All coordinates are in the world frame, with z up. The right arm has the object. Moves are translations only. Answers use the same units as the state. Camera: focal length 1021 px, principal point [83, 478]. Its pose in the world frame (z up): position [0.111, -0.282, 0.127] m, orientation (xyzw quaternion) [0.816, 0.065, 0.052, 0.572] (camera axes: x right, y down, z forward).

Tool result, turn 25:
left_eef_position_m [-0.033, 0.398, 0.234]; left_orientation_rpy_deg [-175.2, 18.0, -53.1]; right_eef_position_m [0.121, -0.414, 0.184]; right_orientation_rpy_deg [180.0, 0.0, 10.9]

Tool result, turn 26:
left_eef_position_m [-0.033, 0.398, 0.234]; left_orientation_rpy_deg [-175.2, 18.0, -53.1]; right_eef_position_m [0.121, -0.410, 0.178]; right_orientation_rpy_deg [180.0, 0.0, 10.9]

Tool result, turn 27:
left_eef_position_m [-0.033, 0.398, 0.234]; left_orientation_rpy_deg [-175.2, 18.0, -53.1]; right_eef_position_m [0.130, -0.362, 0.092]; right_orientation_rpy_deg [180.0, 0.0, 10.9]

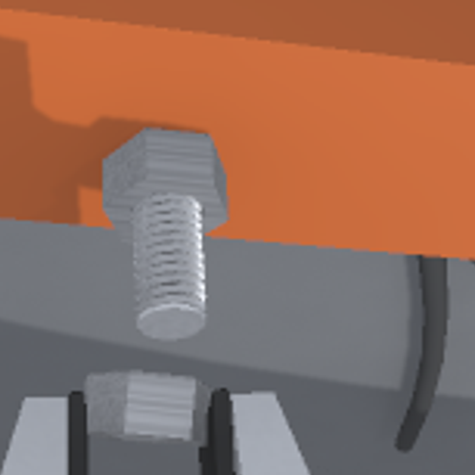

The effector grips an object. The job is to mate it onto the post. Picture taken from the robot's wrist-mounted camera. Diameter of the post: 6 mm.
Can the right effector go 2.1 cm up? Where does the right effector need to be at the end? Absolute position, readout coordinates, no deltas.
[0.130, -0.362, 0.113]
